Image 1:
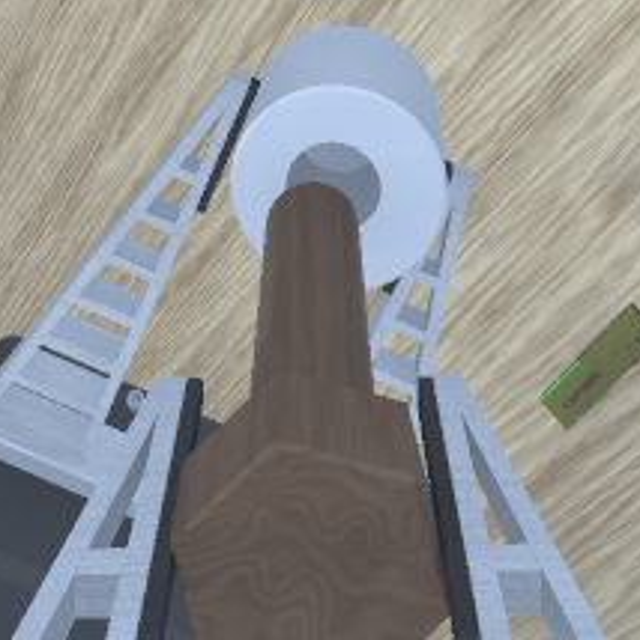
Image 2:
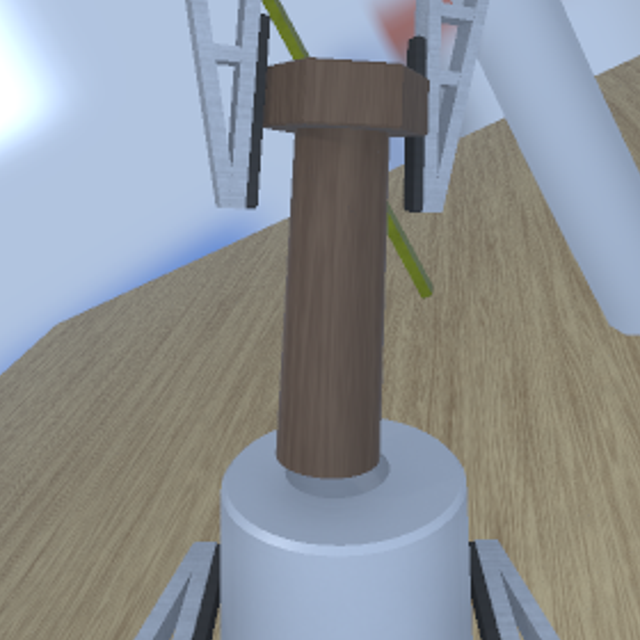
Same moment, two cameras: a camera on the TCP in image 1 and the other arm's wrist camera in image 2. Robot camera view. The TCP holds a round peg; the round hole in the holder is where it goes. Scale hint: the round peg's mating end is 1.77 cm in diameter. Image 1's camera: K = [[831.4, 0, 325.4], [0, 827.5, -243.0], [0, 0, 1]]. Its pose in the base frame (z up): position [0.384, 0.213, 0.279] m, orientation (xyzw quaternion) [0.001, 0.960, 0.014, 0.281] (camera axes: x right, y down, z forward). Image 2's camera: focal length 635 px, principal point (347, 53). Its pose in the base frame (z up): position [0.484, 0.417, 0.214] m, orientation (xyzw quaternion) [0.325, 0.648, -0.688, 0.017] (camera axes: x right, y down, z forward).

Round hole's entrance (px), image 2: (337, 467)
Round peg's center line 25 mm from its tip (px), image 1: (312, 320)
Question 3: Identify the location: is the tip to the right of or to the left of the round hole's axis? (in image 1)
Left
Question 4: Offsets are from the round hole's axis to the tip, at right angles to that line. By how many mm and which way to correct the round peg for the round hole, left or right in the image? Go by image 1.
3.0 mm right
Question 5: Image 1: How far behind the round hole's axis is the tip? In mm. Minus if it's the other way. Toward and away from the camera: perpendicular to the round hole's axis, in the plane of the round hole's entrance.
5.4
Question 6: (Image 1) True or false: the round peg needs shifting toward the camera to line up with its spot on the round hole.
True
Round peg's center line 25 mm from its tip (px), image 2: (334, 299)
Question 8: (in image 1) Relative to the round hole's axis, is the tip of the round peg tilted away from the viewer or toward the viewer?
Away
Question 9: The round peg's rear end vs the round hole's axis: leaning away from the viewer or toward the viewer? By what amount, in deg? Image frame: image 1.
Toward, 3°
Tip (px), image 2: (327, 454)
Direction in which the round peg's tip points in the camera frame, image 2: [-0.04, 0.98, -0.19]
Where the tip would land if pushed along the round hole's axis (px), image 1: (314, 210)
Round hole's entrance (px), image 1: (333, 187)
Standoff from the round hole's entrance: 5.2 mm
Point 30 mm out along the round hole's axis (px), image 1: (320, 298)
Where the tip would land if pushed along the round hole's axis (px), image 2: (328, 486)
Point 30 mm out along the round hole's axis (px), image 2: (334, 294)
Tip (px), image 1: (312, 227)
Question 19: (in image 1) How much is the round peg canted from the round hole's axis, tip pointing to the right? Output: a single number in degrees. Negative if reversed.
-5
